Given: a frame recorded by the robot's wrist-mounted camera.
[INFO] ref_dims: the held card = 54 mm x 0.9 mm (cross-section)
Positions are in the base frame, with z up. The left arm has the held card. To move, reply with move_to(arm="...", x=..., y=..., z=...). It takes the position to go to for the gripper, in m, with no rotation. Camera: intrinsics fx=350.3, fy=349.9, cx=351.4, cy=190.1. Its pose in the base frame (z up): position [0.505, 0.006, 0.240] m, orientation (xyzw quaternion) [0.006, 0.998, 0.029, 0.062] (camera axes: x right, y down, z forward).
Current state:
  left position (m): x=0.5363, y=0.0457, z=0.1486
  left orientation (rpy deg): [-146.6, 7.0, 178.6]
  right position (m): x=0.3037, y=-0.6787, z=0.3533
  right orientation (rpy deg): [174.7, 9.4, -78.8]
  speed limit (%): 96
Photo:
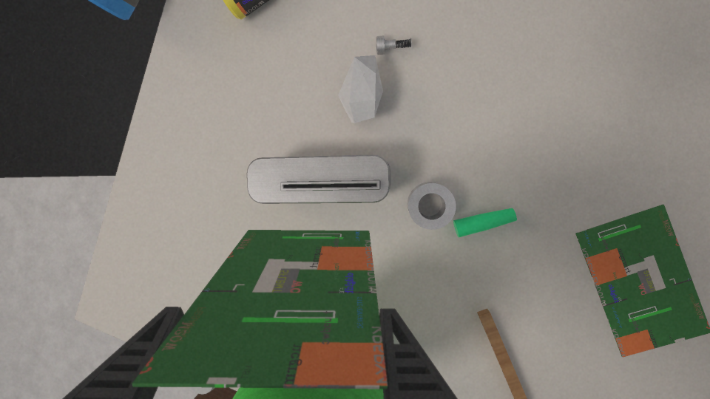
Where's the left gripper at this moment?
x=0.5363, y=0.0457, z=0.1486
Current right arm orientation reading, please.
[174.7, 9.4, -78.8]
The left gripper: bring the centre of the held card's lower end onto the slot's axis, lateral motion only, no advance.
move_to(arm="left", x=0.5357, y=0.0276, z=0.1486)
